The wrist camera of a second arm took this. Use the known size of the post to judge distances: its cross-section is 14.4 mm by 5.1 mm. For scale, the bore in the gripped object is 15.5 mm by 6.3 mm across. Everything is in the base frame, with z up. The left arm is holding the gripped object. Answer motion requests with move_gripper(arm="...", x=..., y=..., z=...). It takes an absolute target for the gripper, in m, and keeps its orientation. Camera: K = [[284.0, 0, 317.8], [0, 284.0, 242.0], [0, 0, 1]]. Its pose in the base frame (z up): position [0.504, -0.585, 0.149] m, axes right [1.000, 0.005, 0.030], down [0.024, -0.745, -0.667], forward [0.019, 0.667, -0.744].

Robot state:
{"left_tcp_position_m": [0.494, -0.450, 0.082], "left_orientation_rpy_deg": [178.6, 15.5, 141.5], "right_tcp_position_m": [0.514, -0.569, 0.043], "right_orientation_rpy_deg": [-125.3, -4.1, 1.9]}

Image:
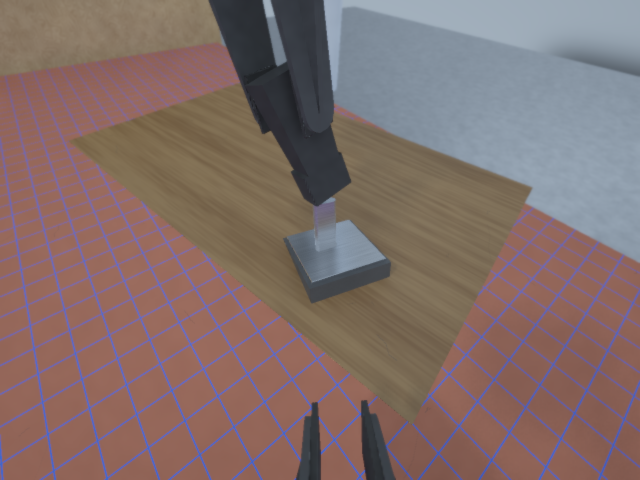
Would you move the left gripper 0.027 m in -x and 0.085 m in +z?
move_gripper(arm="left", x=0.467, y=-0.450, z=0.167)
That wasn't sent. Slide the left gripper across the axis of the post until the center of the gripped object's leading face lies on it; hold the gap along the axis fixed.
move_gripper(arm="left", x=0.492, y=-0.451, z=0.082)
